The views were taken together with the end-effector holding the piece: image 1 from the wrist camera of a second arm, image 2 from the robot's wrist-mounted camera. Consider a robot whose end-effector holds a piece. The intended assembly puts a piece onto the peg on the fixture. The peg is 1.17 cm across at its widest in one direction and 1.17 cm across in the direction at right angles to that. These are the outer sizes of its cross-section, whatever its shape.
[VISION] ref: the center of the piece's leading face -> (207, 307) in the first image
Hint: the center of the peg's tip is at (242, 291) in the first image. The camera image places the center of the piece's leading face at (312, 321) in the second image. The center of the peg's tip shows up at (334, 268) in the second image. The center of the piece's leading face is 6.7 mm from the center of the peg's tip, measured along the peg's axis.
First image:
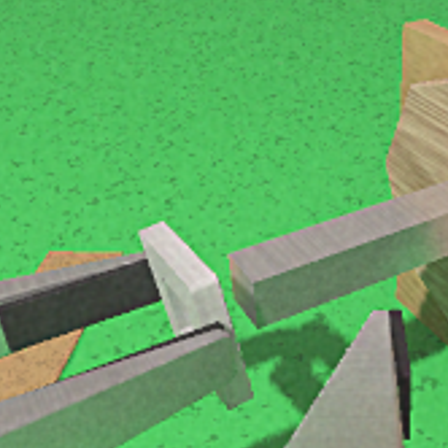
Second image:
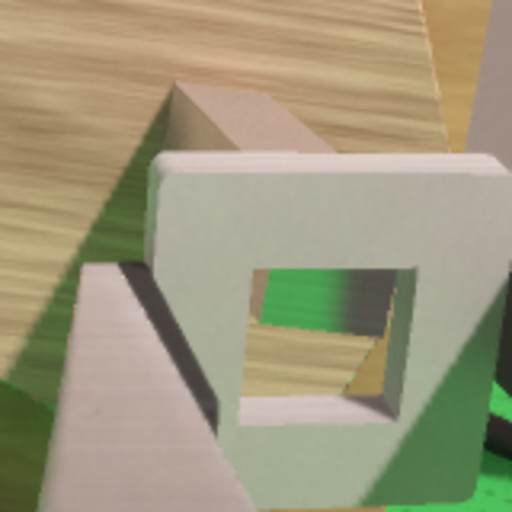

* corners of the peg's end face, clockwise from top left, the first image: (228, 253), (252, 283), (257, 329), (233, 299)
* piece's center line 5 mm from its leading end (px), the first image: (185, 317)
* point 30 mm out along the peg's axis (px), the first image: (93, 345)
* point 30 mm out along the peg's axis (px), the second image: (434, 378)
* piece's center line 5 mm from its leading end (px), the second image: (326, 345)
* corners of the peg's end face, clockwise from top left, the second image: (283, 195), (409, 212), (383, 338), (259, 324)
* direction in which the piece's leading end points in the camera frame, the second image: [0.00, -0.26, 0.97]
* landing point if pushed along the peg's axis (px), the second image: (295, 299)
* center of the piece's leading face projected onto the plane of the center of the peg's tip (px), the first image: (238, 296)
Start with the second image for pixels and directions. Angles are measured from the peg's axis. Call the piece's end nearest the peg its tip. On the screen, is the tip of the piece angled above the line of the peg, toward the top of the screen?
Yes
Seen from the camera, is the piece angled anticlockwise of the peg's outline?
Yes
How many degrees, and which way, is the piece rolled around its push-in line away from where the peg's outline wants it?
7° counterclockwise.
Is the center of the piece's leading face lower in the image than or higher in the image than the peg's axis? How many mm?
2.8 mm lower
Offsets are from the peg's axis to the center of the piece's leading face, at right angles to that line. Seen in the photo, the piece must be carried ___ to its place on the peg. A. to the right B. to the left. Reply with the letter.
A
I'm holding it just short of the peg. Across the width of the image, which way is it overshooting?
To the left.
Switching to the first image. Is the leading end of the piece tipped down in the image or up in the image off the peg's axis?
up
